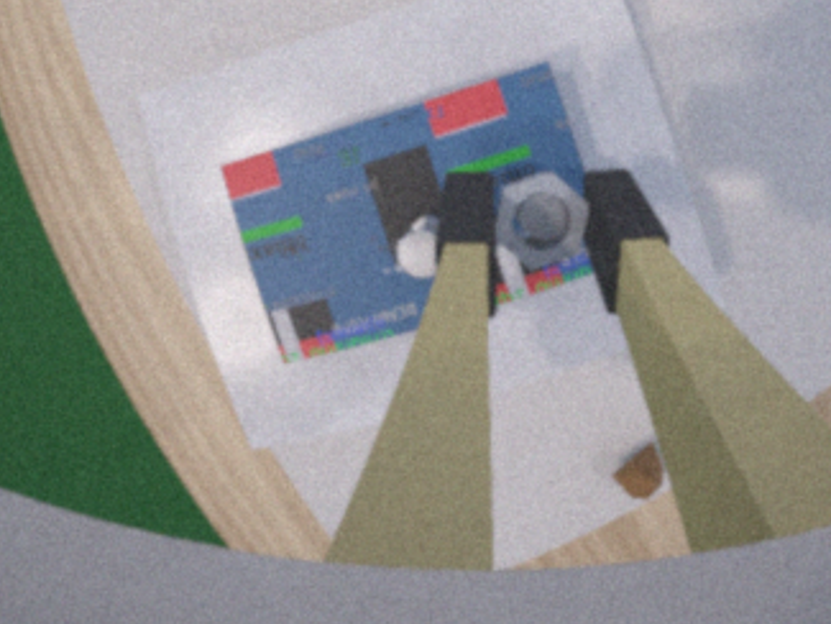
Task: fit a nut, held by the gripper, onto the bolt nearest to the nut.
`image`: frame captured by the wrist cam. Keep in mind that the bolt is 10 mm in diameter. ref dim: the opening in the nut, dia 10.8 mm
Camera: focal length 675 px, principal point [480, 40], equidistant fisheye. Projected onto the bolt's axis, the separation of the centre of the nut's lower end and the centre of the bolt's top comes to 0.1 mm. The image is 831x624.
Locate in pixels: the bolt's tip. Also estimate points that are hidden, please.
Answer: [543, 215]
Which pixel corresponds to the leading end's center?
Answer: [537, 217]
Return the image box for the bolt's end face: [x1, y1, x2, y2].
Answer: [519, 191, 567, 239]
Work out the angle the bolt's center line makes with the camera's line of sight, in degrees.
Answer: 7°
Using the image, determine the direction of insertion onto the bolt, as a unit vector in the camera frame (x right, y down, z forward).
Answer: [0.00, 0.17, 0.99]
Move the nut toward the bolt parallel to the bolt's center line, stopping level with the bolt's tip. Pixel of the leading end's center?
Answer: [537, 217]
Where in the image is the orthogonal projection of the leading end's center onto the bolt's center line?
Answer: [543, 215]
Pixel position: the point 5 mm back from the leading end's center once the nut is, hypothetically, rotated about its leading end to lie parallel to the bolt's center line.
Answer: [539, 219]
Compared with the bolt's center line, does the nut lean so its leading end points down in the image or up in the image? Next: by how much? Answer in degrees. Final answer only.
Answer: 0°
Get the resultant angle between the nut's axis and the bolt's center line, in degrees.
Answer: 0°
